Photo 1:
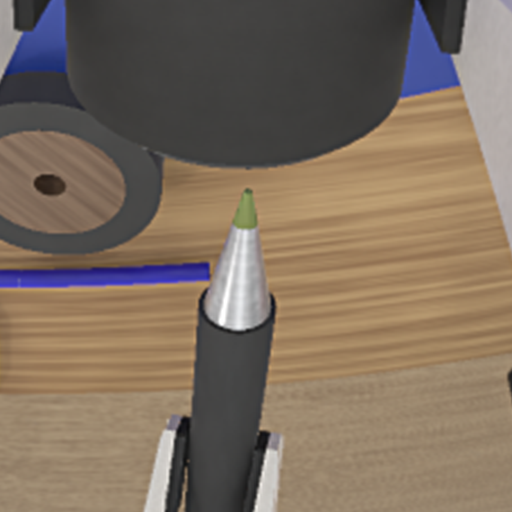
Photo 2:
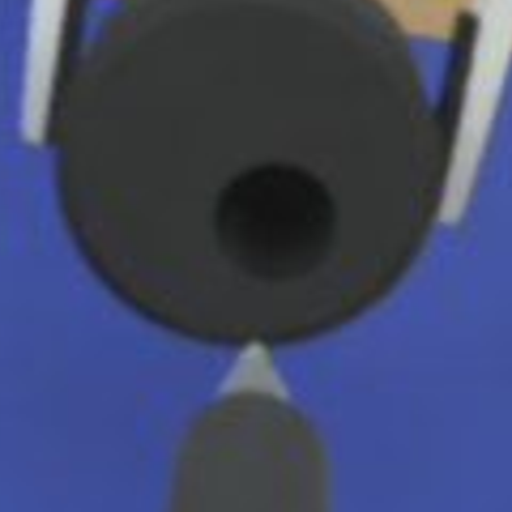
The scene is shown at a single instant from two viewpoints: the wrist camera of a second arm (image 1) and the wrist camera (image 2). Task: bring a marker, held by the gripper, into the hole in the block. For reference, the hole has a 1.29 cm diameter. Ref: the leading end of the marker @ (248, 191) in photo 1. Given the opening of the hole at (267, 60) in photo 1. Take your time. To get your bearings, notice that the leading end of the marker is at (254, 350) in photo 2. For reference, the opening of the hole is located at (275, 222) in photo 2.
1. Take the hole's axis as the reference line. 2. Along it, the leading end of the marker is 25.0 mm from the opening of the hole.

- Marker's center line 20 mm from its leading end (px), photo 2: (250, 441)
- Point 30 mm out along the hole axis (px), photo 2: (274, 326)
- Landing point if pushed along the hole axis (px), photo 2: (258, 260)
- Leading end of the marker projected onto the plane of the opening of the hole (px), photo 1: (259, 42)
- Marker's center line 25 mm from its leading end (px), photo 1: (237, 309)
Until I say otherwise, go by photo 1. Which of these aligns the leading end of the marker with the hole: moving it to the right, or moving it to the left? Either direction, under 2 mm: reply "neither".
neither
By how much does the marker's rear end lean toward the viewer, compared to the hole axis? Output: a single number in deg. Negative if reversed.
0
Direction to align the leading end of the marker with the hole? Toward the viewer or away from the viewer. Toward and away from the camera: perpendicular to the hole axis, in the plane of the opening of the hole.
Toward
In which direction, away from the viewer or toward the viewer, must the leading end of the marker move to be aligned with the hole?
Toward
